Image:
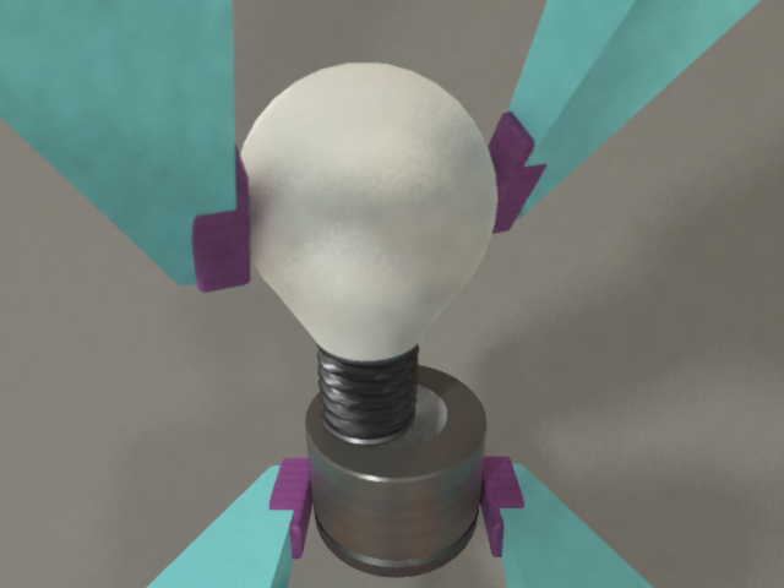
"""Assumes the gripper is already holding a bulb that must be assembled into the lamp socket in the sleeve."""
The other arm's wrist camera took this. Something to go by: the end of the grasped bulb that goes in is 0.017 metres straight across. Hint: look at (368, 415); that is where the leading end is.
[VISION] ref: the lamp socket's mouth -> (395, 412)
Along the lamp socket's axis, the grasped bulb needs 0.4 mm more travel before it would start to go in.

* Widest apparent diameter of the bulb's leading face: 88 px
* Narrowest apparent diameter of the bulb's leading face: 56 px
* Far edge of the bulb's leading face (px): (368, 389)
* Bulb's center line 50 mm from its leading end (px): (367, 116)
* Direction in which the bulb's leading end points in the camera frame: [-0.02, 0.90, 0.44]
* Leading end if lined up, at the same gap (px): (395, 410)
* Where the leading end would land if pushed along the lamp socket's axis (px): (368, 417)
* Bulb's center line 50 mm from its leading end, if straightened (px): (356, 117)
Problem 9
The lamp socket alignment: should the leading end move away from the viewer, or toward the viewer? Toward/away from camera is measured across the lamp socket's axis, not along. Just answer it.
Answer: Away
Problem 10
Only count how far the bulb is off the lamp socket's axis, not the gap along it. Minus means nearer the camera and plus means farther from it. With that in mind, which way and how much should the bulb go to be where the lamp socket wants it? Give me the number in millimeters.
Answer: +1.3 mm
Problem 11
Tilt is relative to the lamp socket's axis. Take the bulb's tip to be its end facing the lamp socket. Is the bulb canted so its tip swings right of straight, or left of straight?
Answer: Left
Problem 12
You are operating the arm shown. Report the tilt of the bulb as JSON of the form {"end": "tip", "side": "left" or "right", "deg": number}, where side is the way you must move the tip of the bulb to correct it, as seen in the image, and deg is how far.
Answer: {"end": "tip", "side": "right", "deg": 2}
